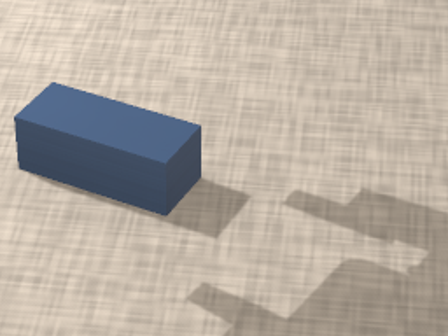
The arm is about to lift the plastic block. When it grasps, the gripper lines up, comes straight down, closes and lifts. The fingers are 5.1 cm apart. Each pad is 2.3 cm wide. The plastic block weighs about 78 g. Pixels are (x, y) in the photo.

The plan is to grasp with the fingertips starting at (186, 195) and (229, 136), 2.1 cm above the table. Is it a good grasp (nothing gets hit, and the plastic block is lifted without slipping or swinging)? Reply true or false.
false
